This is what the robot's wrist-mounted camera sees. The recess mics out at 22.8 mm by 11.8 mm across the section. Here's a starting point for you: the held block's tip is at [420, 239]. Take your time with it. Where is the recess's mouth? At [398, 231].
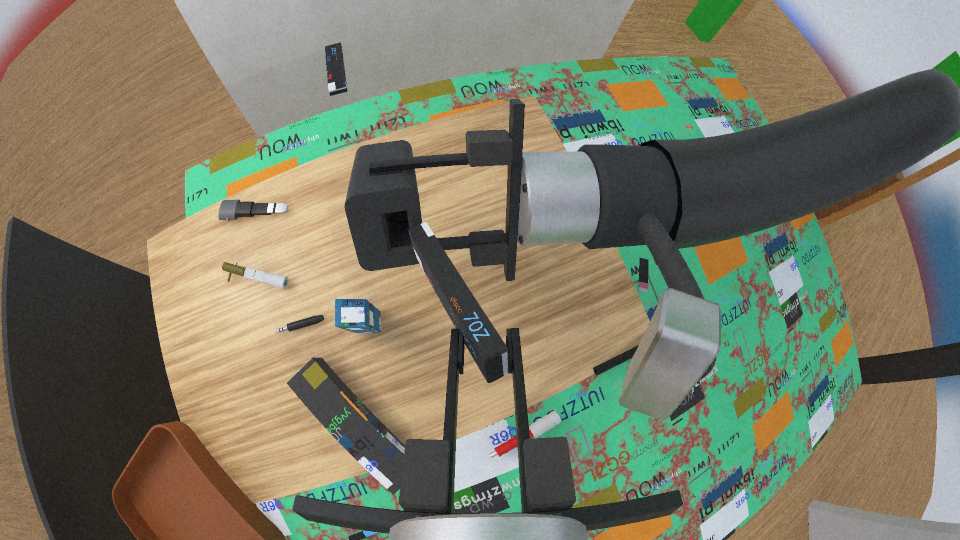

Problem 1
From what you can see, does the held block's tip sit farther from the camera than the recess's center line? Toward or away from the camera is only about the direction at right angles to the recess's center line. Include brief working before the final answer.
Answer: Tip at [420, 239], recess at [398, 231]
Gap along the axis ≈ 3.7 mm
Pushed straight in, it lands at [420, 235]
Its miss has a component of 6.0 px farther from the camera
Scale that way ≈ 1.53 px/mm
Offset = 6.0 / 1.53 = 3.9 mm
So: Yes
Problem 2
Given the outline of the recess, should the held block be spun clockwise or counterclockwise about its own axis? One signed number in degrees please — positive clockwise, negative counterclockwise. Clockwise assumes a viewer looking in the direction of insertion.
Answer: 7
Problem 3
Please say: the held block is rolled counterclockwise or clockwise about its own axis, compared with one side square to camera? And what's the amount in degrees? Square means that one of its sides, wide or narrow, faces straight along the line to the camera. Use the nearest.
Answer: Clockwise, 10°
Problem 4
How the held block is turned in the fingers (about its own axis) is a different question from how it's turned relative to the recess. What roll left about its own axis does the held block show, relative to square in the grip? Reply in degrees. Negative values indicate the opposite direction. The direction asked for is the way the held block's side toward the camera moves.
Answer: 5
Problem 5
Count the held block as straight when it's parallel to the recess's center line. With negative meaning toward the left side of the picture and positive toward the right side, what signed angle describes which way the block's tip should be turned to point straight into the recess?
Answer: +15°
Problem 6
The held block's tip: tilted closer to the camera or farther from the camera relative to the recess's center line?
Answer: Closer
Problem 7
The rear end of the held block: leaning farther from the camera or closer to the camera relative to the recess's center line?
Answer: Farther
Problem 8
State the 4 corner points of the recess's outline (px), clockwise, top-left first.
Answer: [384, 215], [406, 212], [412, 247], [391, 250]
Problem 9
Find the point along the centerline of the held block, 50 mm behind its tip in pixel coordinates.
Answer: [459, 305]
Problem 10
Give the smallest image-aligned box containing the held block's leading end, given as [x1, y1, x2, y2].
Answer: [408, 222, 431, 255]
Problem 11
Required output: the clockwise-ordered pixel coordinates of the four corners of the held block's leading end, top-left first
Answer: [408, 228], [424, 222], [431, 249], [417, 255]
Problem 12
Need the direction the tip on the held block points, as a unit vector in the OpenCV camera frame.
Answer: [-0.47, -0.63, 0.62]
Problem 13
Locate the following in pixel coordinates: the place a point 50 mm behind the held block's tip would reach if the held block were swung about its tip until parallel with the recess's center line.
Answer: [431, 305]
